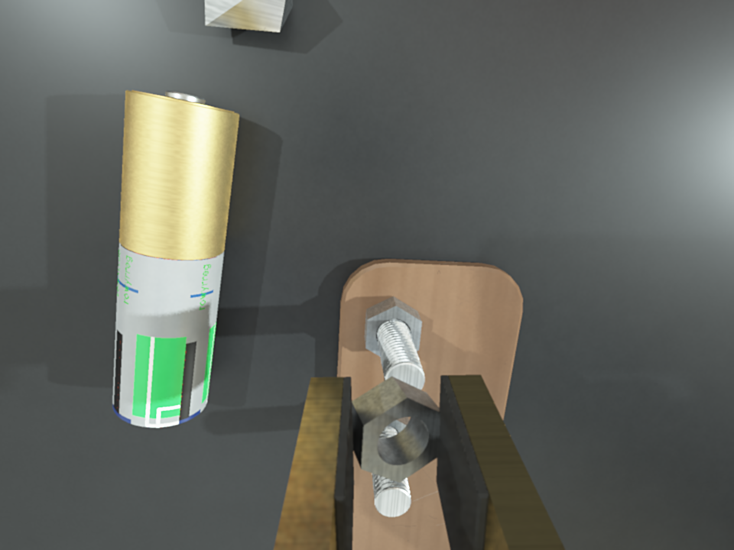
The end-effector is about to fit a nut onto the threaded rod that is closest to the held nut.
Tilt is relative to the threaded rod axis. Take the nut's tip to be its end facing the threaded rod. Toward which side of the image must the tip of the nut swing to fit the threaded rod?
Right
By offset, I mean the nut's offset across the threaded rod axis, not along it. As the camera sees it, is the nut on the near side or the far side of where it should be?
the near side
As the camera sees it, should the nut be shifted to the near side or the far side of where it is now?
the far side
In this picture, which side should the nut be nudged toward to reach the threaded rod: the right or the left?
It should be nudged toward the right.
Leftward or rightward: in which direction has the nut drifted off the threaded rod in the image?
Leftward
